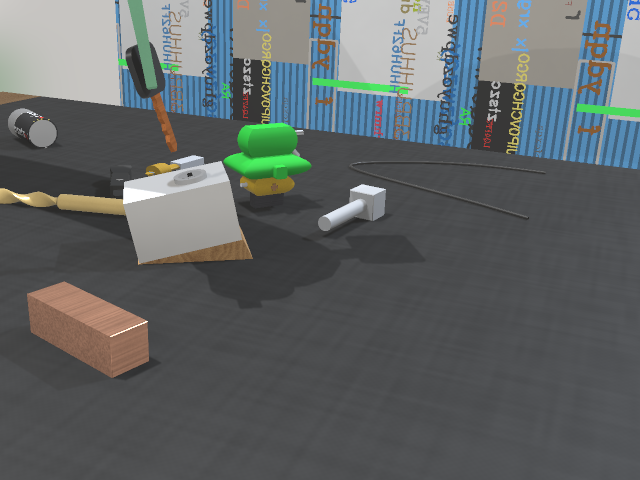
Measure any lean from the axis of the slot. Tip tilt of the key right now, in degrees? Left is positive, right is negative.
-5°
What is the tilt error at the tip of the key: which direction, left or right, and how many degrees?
Right, 5°
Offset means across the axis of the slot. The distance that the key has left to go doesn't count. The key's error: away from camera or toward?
Toward the camera.
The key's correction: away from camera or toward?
Away from the camera.
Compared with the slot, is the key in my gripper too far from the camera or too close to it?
It's too close to the camera.
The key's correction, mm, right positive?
5.4 mm
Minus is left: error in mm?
-5.4 mm
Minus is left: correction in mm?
5.4 mm
